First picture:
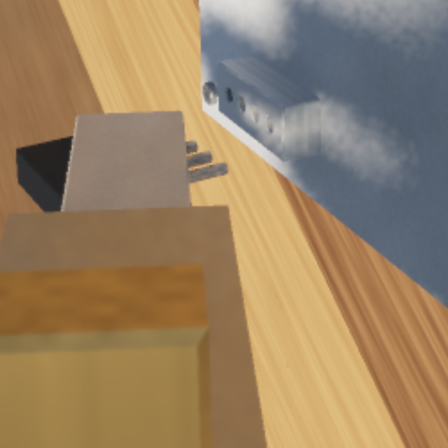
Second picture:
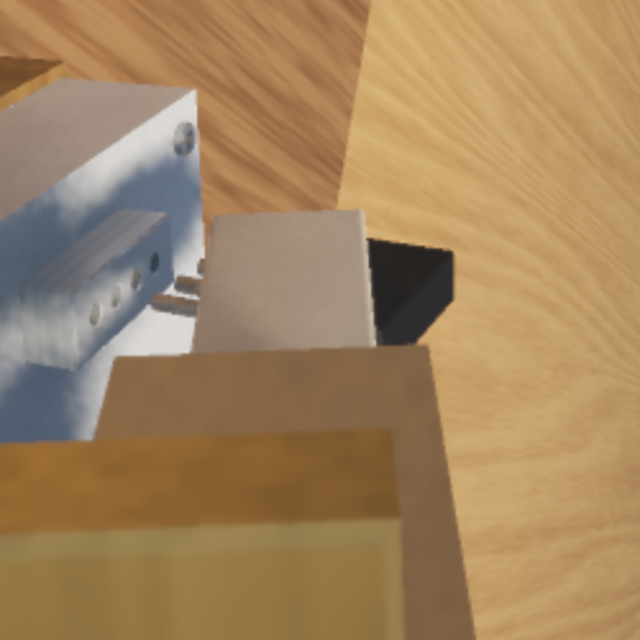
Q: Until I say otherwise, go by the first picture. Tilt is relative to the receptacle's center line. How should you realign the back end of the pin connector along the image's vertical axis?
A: Tilt it up
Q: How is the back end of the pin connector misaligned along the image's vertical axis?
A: Tilted down
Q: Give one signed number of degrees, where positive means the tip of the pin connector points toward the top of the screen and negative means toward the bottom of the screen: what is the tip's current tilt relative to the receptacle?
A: 2.0
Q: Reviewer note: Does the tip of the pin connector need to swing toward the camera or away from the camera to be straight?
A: The tip needs to swing 4.2° toward the camera.
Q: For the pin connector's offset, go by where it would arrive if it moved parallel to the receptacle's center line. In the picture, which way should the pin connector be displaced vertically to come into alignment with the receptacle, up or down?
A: Up
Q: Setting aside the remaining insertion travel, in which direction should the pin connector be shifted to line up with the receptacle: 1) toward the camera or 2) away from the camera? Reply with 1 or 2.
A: 2
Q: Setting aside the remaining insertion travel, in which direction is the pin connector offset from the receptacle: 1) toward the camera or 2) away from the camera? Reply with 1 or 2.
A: 1
